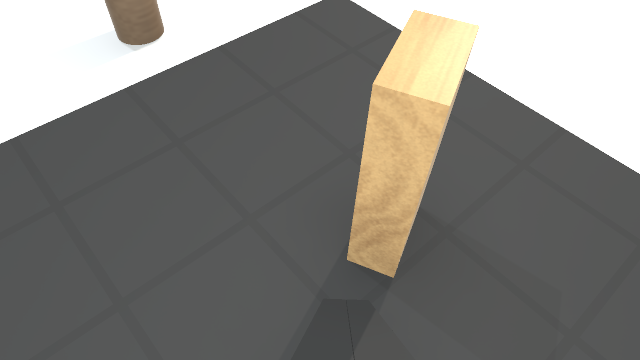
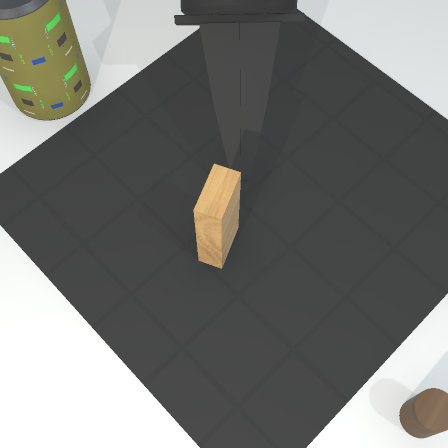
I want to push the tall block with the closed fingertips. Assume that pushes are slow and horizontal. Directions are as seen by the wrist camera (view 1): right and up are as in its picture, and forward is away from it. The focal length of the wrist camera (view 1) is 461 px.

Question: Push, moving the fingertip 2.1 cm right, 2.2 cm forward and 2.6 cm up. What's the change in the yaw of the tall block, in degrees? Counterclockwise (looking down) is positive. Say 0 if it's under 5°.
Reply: 25
